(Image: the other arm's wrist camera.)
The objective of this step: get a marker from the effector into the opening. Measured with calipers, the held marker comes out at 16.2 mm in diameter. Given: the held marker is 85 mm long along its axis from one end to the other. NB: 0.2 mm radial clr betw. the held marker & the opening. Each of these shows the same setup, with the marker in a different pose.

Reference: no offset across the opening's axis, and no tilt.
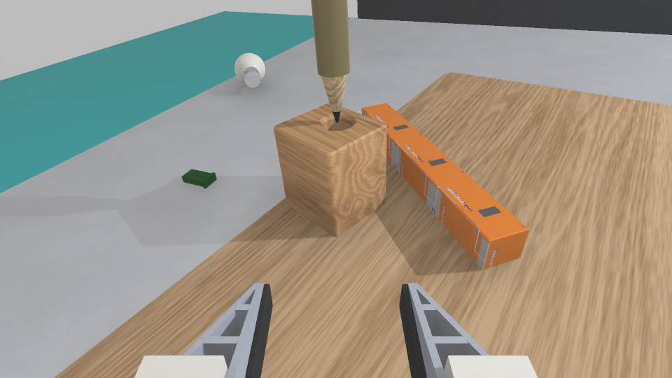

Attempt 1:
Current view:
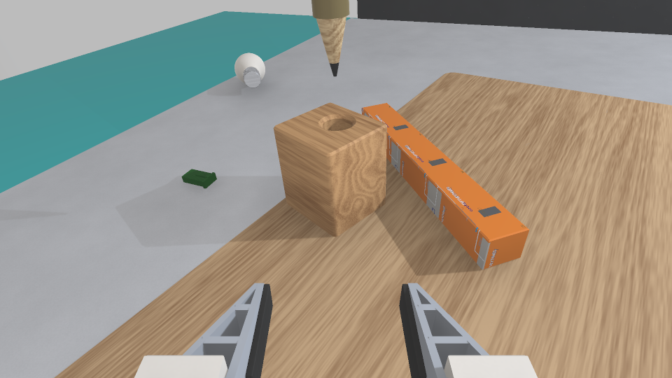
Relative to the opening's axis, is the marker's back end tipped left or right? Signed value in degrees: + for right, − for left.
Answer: 0

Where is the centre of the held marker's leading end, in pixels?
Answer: (335, 76)

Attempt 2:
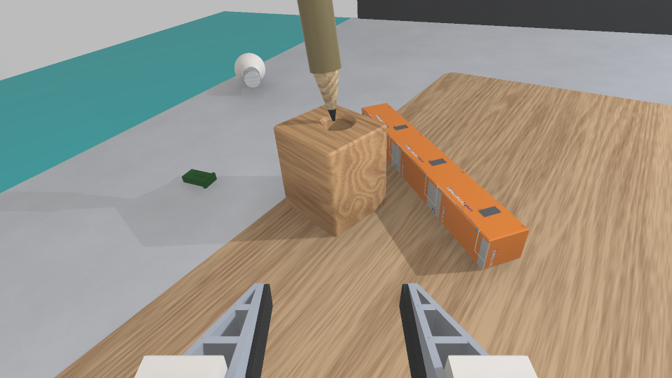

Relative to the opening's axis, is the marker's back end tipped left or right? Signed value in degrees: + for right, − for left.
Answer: -5

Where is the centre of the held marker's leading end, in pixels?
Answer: (333, 120)

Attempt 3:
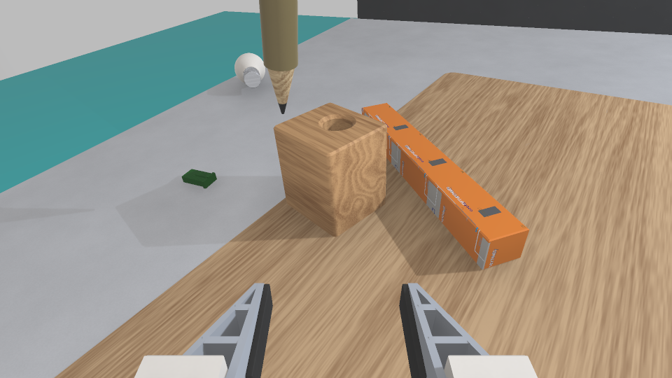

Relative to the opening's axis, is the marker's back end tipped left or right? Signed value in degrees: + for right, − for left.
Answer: 6

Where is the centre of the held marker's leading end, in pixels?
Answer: (282, 113)

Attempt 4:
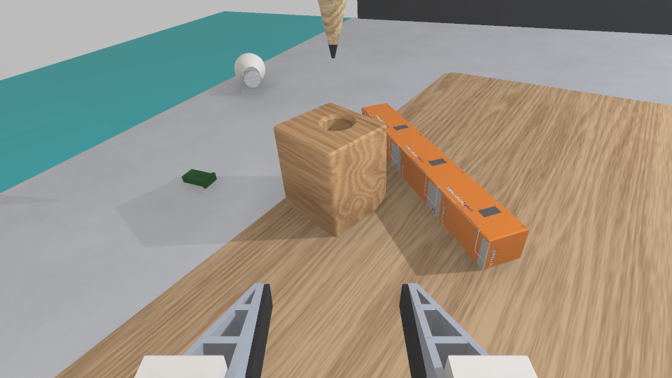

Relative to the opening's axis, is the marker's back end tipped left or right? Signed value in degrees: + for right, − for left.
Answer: 3

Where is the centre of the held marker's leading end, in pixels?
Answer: (333, 58)

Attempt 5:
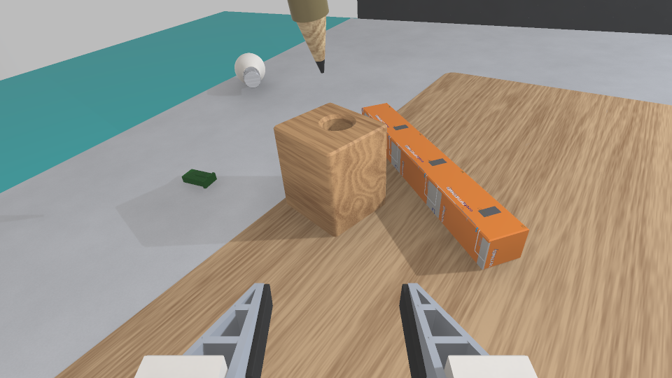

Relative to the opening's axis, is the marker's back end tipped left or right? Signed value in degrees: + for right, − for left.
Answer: -6

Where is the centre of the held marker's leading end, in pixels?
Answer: (322, 72)

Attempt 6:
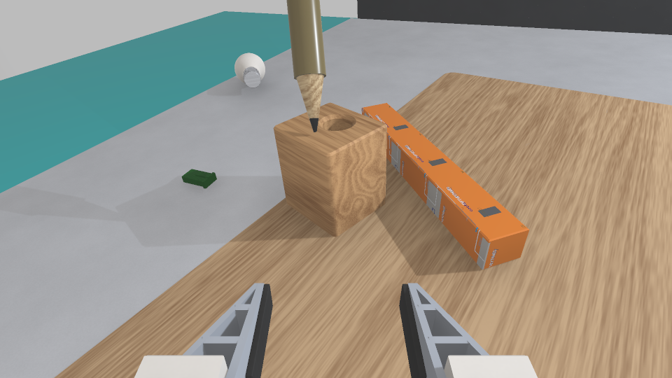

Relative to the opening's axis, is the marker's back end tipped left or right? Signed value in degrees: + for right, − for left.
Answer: 0

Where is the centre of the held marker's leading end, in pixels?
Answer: (315, 132)

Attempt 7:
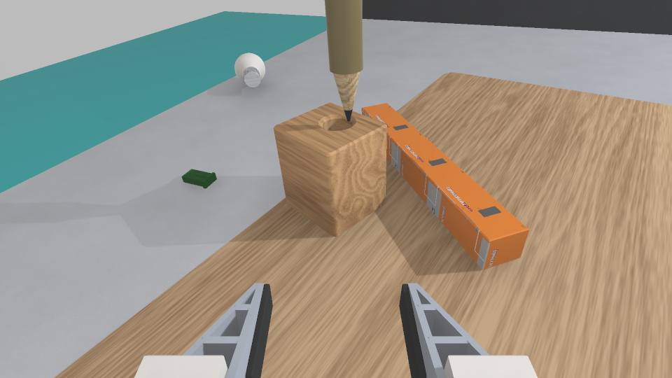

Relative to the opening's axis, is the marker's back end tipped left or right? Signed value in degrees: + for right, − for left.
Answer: 0

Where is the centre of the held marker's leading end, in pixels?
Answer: (348, 120)
